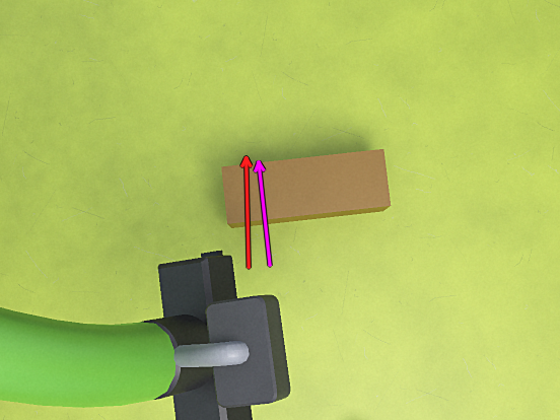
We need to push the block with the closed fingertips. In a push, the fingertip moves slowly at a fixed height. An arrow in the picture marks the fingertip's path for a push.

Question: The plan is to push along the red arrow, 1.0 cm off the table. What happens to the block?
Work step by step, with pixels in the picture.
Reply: The push goes from [248, 267] to [246, 157].
In the picture, it goes mostly up.
The center of mass is at [305, 189].
The push's line passes left of the center of mass.
Pushing up, left of the center of mass, turns it clockwise.
Answer: It slides, and turns clockwise by about 45° (seen from above).
